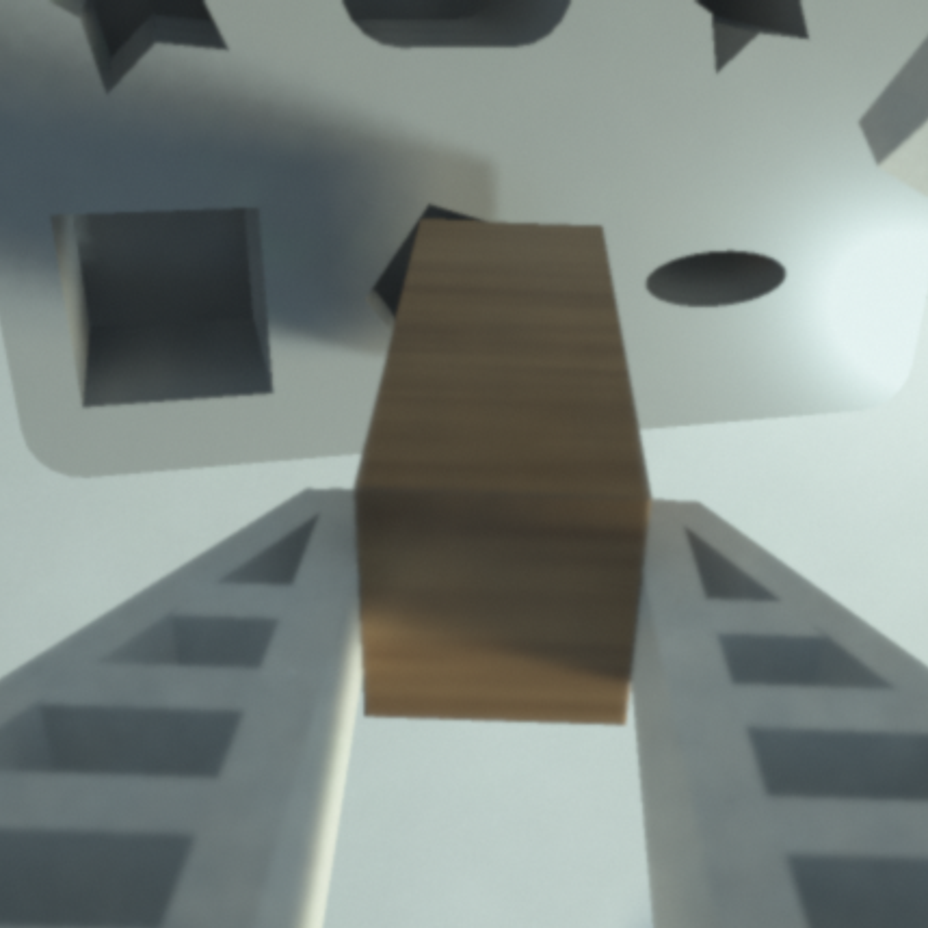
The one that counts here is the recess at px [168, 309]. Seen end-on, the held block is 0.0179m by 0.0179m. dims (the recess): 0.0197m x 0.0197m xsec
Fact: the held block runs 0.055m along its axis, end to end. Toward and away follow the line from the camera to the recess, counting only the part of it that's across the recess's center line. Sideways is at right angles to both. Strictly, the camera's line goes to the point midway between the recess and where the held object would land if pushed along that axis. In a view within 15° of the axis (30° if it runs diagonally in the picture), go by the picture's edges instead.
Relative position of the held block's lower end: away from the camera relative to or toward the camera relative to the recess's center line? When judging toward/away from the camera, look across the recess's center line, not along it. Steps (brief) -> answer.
Tip at (508, 309), recess at (168, 309)
Gap along the axis ≈ 8.0 mm
Pushed straight in, it lands at (489, 286)
Its miss has a component of 112.6 px away from the camera
Scale that way ≈ 9.39 px/mm
Offset = 112.6 / 9.39 = 12.0 mm
=> Away

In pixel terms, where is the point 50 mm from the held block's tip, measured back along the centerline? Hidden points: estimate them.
(500, 573)

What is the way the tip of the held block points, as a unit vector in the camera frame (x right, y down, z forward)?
[0.02, -0.55, 0.84]

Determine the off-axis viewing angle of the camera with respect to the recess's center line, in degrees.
17 deg
